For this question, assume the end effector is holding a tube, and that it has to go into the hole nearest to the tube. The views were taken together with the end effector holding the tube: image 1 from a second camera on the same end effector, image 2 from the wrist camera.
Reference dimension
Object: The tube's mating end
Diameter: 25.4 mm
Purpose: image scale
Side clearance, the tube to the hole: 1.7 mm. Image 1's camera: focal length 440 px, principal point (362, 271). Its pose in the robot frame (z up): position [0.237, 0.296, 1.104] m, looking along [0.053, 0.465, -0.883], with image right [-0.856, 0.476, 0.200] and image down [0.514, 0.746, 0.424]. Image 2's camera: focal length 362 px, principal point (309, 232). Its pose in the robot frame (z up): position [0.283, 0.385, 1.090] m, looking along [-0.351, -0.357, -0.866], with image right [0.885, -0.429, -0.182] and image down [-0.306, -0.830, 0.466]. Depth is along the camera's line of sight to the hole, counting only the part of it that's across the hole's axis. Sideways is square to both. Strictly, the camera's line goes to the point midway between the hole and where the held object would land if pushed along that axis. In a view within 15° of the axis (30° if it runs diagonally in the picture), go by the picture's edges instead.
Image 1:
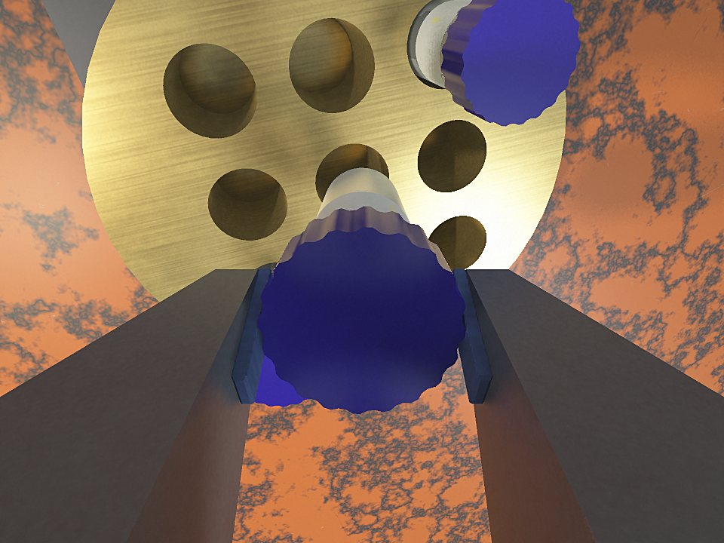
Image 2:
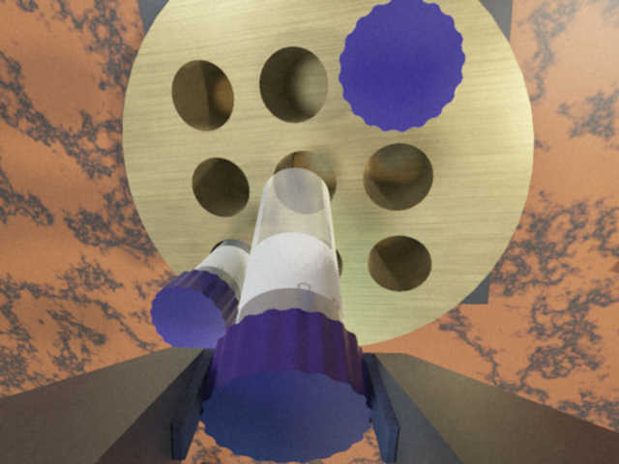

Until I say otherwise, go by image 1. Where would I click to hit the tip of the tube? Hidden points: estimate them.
(362, 205)
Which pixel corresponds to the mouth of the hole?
(352, 181)
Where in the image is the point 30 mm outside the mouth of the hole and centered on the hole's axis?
(371, 213)
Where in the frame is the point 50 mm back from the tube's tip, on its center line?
(362, 252)
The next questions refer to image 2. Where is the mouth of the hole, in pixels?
(304, 183)
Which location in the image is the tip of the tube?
(295, 197)
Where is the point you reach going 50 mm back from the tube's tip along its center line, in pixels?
(292, 285)
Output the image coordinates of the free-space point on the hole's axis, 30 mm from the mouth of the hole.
(287, 203)
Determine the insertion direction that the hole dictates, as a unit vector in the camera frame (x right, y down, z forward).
[0.19, -0.37, 0.91]
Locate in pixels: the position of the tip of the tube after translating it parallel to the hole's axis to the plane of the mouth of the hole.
(307, 183)
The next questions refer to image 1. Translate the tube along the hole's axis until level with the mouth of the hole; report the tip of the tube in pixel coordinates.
(349, 182)
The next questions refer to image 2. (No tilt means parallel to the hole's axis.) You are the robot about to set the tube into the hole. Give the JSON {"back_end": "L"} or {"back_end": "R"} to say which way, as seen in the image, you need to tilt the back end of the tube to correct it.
{"back_end": "L"}
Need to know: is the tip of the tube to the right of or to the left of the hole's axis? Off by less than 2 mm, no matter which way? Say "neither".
neither
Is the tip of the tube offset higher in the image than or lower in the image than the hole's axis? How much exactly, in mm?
higher, 0.2 mm
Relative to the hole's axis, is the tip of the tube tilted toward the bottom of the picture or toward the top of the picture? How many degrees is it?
up, 12°
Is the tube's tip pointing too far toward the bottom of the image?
No
